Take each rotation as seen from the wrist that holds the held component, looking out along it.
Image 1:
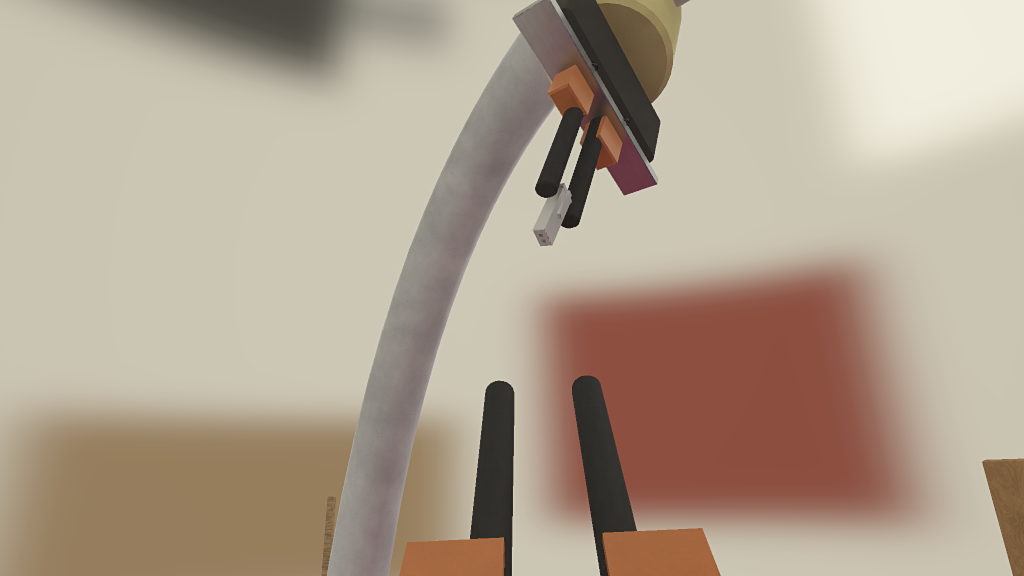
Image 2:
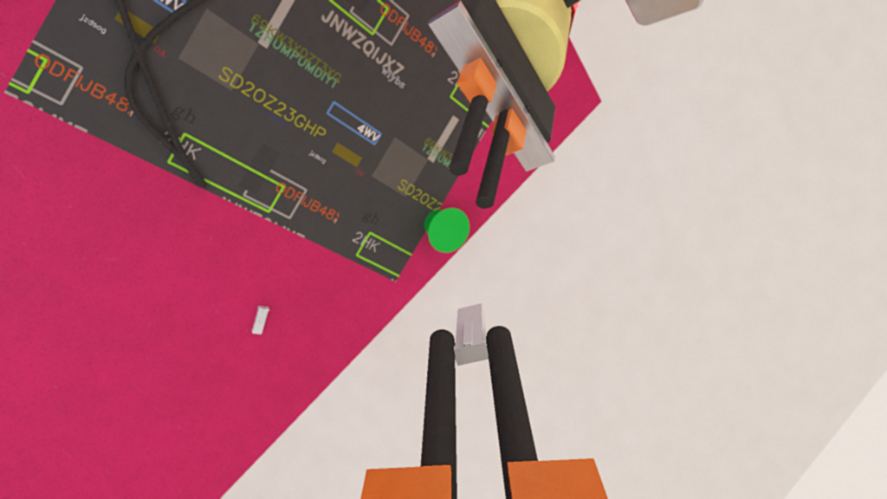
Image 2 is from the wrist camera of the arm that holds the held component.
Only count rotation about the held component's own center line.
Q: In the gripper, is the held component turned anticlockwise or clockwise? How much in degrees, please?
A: Anticlockwise, 11.6°
